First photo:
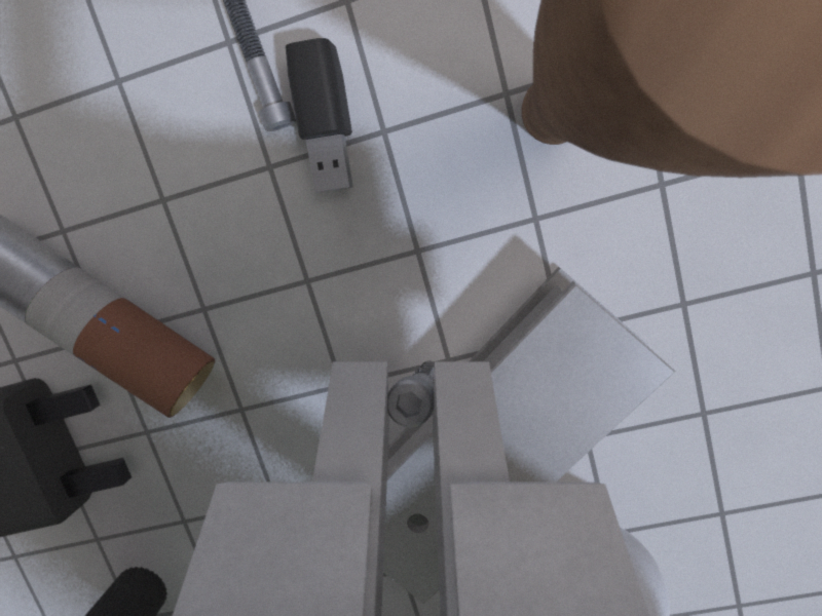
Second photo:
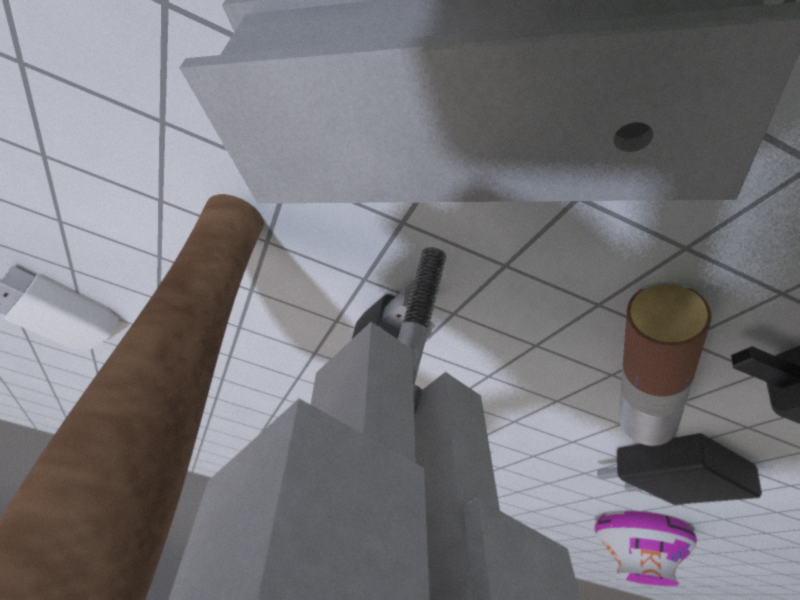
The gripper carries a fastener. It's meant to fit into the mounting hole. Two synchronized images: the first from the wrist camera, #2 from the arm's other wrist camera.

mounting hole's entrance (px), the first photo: (417, 523)
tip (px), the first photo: (429, 371)
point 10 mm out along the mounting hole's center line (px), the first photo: (414, 551)
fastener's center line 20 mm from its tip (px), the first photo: (417, 390)
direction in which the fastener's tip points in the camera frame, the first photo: [0.14, -0.06, 0.99]
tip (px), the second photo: (434, 253)
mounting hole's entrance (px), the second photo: (633, 137)
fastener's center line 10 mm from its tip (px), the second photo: (422, 300)
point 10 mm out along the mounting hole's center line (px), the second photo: (637, 187)
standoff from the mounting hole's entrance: 2.8 mm
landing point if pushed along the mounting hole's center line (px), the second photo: (436, 241)
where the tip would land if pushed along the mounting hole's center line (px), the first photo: (430, 367)
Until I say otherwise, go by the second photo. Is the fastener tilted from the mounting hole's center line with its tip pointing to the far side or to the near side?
near side
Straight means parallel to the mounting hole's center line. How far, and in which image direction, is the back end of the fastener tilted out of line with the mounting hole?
5° to the left
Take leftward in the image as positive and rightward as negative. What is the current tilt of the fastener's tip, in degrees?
-5°
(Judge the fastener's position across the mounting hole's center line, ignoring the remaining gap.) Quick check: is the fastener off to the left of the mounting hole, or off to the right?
It's off to the left.
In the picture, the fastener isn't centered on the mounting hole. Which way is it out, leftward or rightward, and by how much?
Leftward, 29.9 mm
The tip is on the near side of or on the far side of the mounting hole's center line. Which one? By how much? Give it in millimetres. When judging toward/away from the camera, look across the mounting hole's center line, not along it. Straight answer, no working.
25.6 mm to the far side
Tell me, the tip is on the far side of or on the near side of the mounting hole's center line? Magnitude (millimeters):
25.6 mm to the far side
